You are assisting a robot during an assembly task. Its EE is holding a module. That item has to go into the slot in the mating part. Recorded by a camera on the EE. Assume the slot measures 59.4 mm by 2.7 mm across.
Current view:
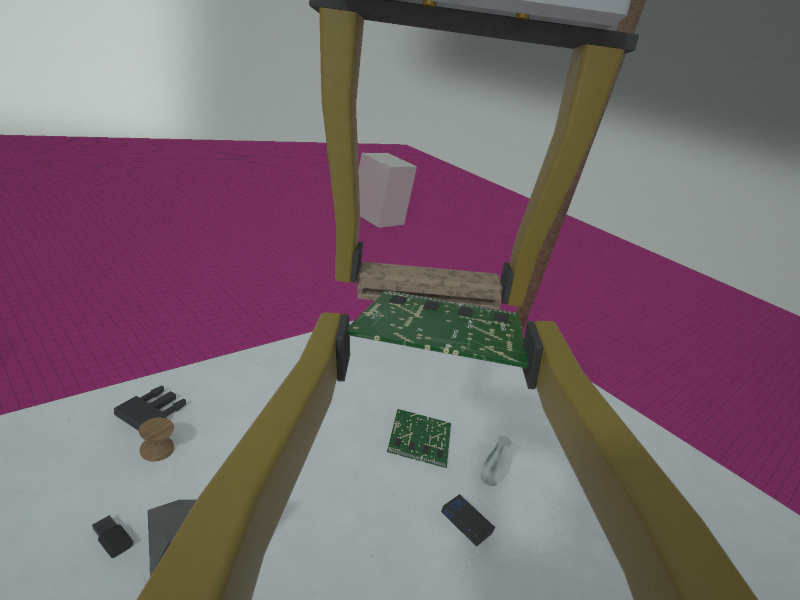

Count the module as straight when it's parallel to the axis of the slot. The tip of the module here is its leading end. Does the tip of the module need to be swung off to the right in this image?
No.
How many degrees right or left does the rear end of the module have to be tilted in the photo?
6.1° right.
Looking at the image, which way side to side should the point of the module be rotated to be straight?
Left
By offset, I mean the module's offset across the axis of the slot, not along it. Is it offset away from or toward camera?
Toward
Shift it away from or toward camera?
Away
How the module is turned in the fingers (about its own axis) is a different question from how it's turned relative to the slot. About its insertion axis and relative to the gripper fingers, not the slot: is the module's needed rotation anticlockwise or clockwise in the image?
anticlockwise
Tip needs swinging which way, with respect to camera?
Toward the camera.
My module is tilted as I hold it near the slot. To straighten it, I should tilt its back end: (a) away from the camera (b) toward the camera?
a
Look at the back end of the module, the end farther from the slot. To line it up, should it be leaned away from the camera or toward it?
Away
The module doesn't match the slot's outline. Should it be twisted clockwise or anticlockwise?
anticlockwise
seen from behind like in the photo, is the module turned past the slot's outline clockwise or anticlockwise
clockwise
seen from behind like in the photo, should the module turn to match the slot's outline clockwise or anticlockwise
anticlockwise
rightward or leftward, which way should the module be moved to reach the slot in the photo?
leftward
